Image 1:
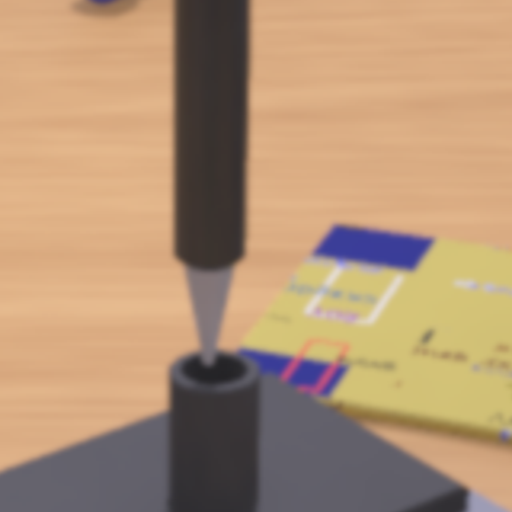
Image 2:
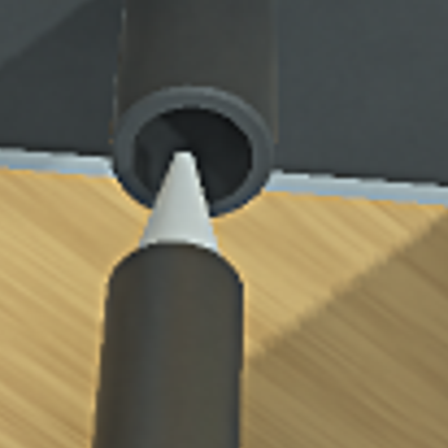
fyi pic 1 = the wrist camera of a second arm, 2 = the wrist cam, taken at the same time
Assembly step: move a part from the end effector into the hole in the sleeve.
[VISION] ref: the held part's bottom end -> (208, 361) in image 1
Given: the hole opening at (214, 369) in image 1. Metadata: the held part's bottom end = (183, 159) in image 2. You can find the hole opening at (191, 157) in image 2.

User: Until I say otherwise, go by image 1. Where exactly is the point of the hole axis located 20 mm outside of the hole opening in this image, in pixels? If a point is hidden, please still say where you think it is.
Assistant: (216, 234)
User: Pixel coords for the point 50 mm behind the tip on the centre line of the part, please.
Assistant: (212, 7)
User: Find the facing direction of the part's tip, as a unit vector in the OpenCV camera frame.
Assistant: [0.04, 0.88, 0.47]
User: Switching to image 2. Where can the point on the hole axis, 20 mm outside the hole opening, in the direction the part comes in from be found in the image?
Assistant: (182, 326)
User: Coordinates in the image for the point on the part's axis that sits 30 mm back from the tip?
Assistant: (167, 426)
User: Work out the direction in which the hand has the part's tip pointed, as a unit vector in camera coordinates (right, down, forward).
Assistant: [0.09, -0.64, 0.76]
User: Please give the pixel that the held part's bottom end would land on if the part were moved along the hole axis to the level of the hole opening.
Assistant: (184, 150)
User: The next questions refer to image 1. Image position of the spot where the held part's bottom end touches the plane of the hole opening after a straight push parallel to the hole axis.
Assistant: (208, 368)
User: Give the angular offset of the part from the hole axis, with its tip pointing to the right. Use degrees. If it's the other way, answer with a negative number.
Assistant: 0.0
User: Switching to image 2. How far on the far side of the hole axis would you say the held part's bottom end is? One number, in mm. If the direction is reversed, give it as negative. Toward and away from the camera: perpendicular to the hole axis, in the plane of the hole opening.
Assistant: -1
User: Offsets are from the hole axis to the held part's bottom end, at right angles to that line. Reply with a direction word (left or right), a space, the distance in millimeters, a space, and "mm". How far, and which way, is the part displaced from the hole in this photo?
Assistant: left 1 mm
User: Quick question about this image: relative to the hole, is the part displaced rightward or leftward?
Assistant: It's displaced leftward.
